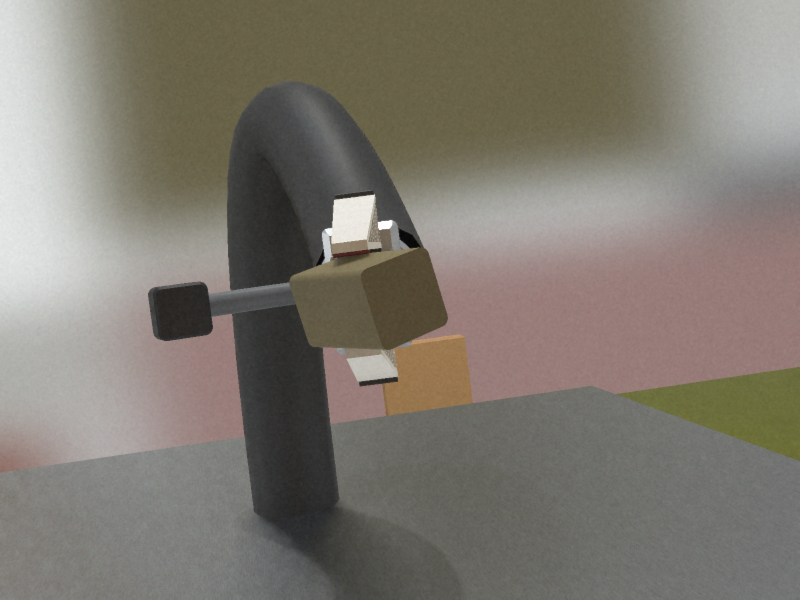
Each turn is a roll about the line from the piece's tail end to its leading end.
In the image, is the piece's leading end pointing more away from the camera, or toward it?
toward
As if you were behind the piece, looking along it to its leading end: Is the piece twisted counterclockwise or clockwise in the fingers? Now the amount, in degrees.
12° clockwise
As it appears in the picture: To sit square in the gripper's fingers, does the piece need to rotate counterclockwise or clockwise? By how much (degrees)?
12° clockwise
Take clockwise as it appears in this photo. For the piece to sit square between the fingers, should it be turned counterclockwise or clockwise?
clockwise
